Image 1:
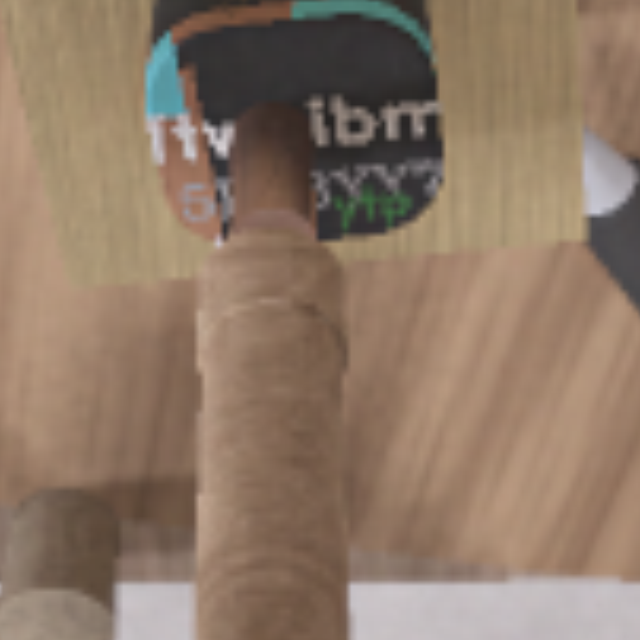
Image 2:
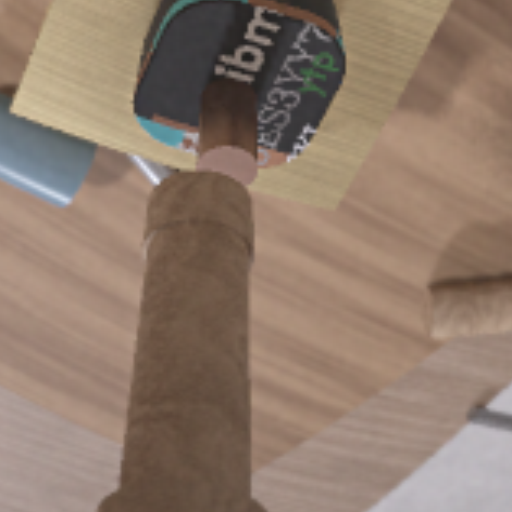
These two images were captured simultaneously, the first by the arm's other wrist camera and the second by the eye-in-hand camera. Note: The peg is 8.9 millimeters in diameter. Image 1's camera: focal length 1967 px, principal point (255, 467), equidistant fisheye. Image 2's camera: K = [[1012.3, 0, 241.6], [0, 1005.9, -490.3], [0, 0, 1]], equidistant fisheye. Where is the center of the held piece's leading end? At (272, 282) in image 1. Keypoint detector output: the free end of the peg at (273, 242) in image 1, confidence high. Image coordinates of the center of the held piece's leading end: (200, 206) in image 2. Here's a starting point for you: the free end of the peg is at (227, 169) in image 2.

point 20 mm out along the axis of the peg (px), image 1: (273, 375)
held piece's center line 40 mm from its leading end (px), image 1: (272, 596)
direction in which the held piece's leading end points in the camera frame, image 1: [0.01, -0.71, 0.70]
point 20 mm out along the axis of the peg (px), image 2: (225, 258)
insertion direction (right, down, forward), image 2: [0.00, -0.02, 1.00]
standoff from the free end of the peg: 11.0 mm
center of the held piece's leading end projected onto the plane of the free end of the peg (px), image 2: (202, 159)
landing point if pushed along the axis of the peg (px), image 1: (272, 212)
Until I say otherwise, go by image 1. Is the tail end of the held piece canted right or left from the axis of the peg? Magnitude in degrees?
0 degrees
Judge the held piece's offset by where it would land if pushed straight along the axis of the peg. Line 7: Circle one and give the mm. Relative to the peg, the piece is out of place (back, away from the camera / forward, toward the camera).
Forward, toward the camera, 3.9 mm
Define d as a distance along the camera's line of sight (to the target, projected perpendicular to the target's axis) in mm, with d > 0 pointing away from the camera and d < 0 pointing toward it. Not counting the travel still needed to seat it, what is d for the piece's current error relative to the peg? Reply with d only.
-3.9
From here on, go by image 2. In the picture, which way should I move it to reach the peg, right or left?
right
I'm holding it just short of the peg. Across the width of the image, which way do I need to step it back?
To the right.
